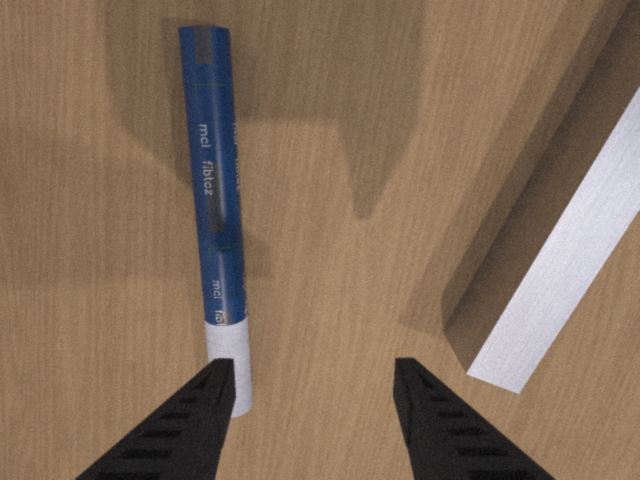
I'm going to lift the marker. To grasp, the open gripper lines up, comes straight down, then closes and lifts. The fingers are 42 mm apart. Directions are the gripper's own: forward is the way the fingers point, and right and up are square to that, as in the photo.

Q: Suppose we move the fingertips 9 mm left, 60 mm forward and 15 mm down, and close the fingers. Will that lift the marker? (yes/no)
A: no

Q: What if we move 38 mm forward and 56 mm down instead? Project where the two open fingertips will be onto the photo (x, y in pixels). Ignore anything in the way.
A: [259, 446] and [369, 445]

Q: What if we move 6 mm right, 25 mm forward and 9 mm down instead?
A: [267, 356] and [397, 355]
